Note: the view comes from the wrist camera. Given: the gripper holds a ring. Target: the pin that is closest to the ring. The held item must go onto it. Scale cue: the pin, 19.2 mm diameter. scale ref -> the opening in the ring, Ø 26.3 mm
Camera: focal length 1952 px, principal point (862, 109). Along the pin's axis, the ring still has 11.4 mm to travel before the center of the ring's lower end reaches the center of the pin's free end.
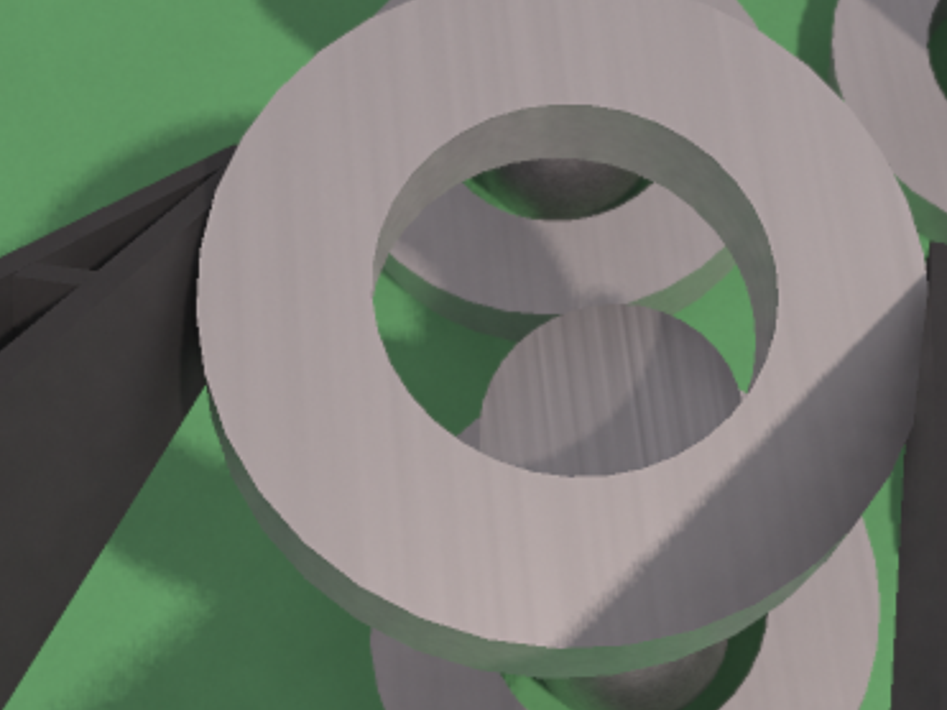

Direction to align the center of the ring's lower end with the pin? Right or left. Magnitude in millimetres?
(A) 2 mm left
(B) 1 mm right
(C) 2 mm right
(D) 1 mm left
C

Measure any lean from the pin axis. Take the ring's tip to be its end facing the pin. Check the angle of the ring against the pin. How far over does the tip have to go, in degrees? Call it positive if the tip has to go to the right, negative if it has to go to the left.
+9°

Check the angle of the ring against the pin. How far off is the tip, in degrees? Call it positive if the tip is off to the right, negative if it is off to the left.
-9°

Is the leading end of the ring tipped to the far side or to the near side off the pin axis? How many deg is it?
far side, 2 deg

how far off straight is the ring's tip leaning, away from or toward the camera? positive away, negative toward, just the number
+2°

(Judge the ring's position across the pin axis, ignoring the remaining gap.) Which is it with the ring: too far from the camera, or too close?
Too far from the camera, 3 mm.
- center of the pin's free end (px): (612, 424)
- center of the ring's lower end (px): (566, 328)
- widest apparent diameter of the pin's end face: 266 px
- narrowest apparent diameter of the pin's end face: 247 px
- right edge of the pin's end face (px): (743, 407)
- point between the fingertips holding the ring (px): (597, 260)
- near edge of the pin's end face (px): (627, 552)
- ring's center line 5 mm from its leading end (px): (574, 300)
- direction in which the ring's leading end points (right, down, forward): [-0.24, 0.48, 0.85]
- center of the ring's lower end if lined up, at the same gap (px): (607, 364)
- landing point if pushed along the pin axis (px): (574, 391)
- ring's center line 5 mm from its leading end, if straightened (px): (562, 298)
